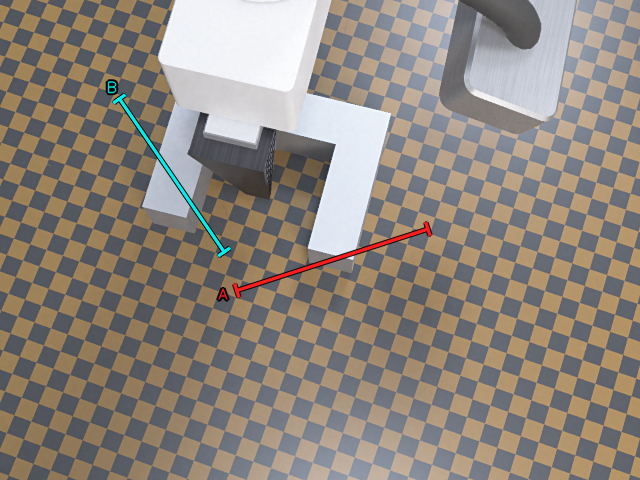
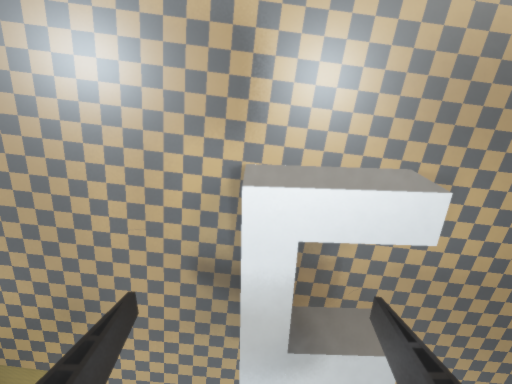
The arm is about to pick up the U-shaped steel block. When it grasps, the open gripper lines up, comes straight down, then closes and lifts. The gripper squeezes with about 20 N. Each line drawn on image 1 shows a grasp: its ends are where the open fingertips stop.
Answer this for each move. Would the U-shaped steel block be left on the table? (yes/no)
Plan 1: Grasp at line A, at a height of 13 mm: yes
